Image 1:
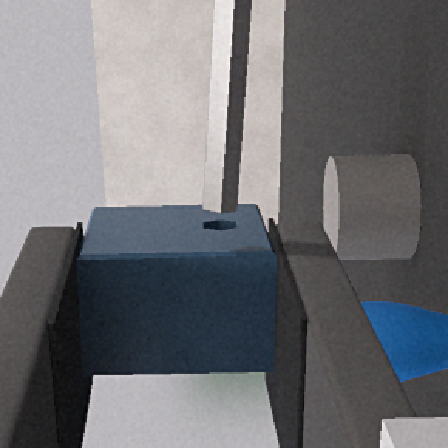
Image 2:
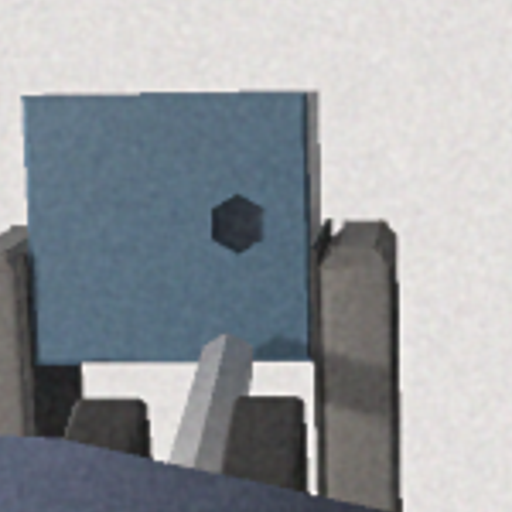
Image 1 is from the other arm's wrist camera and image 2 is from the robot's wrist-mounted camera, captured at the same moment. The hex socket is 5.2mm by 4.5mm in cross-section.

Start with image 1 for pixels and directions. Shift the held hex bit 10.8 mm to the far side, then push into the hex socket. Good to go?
No. Swing the held hex bit's back end 3.6 degrees left and 2.7 degrees to the far side, pivoting on its leading end. Then make that move, and slide it straight in.
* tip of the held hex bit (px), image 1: (219,208)
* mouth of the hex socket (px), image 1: (219,225)
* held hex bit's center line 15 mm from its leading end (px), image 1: (227,82)
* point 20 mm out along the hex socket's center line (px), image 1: (219,72)
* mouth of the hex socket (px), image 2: (237,224)
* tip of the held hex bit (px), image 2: (228,358)
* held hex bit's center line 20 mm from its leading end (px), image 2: (217,407)
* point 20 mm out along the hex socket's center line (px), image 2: (211,240)
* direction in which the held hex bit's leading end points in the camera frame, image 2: [-0.03, -0.25, 0.97]
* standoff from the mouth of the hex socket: 5.2 mm
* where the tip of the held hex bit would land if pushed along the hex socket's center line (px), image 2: (234,351)
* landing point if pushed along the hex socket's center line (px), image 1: (219,250)
